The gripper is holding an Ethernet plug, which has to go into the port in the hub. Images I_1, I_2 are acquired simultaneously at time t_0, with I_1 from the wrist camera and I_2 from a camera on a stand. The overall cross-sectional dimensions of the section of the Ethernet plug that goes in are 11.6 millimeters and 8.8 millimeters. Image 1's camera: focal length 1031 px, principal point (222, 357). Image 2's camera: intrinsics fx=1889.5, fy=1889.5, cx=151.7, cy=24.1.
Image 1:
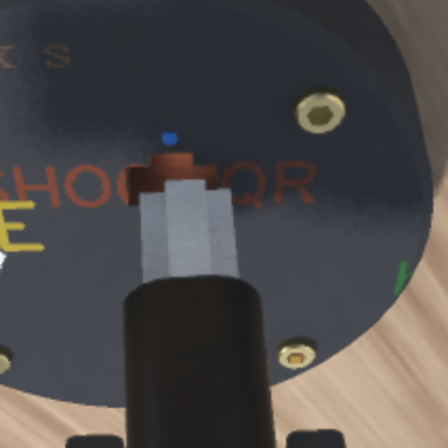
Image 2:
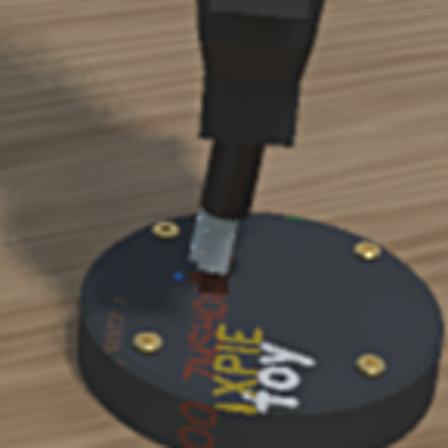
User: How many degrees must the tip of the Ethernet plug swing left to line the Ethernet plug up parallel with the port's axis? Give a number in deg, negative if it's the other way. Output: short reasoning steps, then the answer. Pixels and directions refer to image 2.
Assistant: Tip at (213, 260)
30 mm back along its center line: (237, 148)
If it were straight, that would be at (222, 148)
The difference has a component of 14.9 px right
At about 4.34 px/mm, that's 14.9 / 4.34 = 3.4 mm
Its rear end leans asin(3.4 / 30) = 7° that way, so its tip points left
Final answer: -7
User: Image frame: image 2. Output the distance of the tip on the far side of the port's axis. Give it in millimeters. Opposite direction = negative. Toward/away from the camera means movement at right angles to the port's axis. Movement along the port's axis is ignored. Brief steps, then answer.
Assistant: Image 2: tip at (213, 260), port at (214, 280)
Image 1: tip at (185, 206), port at (172, 186)
Let g be the gap along the axis, d the offset away from image 2's camera, and s the offset to the right in image 2
s ≈ -0.7 mm
In image 2 it looks 4.7 mm out along the axis: 0.85 g + 0.53 d = 4.7
In image 1 it looks 1.8 mm across the axis (right is positive): 1.0 d + 0.05 s = 1.8
Solving: g = 4.4 mm, d = 1.8 mm
Final answer: 1.8
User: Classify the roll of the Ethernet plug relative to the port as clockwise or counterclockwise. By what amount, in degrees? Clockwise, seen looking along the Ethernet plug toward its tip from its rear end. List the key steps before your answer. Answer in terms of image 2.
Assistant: Across its tip, its midline runs from (194, 256) to (231, 263)
Matched to the port, that would run from (194, 256) to (231, 263)
So it's rolled about 0°
Final answer: 0°
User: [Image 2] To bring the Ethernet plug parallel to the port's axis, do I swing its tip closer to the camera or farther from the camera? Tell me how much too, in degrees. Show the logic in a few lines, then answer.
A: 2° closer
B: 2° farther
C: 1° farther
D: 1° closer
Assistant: Tip at (213, 260)
30 mm back along its center line: (237, 148)
If it were straight, that would be at (222, 148)
The difference has a component of 2.5 px farther from the camera
At about 2.03 px/mm, that's 2.5 / 2.03 = 1.2 mm
Its rear end leans asin(1.2 / 30) = 2° that way, so its tip points closer to the camera
Final answer: B
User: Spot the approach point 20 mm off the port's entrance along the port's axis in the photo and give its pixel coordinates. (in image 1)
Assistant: (171, 301)
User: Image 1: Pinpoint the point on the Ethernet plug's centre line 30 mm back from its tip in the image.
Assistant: (199, 411)
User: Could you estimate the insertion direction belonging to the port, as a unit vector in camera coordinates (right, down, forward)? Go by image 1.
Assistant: [-0.03, -0.80, 0.60]
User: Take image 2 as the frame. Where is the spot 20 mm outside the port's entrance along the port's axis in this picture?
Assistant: (220, 207)
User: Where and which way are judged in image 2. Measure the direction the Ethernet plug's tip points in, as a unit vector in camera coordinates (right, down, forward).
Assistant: [-0.18, 0.91, 0.38]
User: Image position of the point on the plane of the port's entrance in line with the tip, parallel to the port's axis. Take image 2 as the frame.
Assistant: (211, 276)
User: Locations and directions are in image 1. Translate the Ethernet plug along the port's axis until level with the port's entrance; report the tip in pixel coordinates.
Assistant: (185, 182)
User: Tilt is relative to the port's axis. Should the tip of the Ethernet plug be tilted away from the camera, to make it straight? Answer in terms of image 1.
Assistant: Yes
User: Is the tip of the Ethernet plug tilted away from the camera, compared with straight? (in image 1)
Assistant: No
